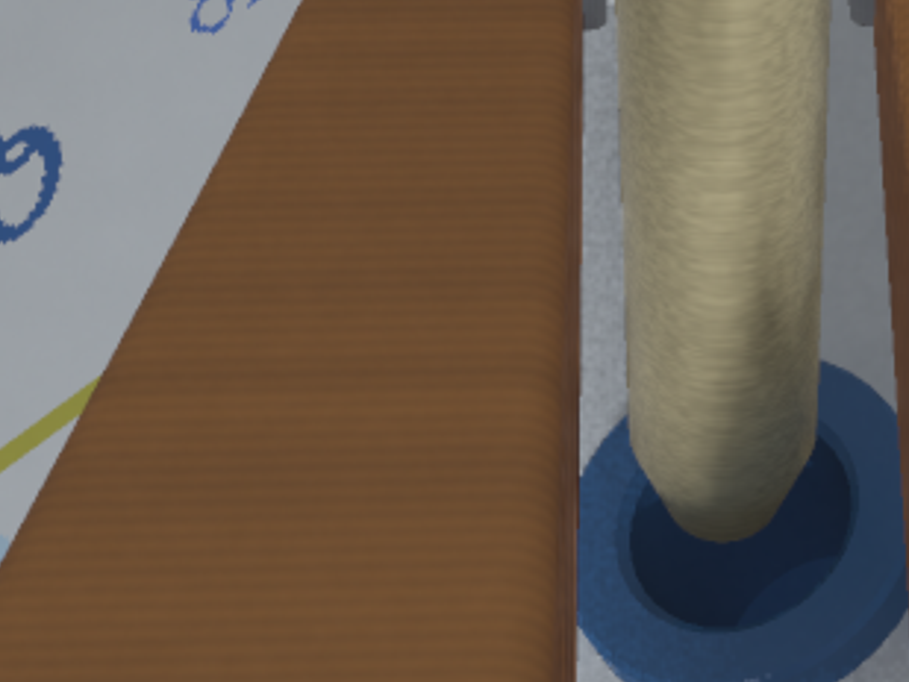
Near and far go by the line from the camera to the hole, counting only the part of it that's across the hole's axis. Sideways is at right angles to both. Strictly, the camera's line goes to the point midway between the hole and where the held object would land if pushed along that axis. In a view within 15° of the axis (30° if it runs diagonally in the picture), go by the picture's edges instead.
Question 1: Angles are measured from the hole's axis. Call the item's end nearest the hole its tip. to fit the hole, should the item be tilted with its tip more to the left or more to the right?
right
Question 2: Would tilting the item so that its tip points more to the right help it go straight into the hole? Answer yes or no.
yes
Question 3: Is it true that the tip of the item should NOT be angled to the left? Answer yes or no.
yes
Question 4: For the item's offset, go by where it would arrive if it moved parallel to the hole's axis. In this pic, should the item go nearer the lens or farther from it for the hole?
Nearer
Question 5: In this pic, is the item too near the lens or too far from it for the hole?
Too far
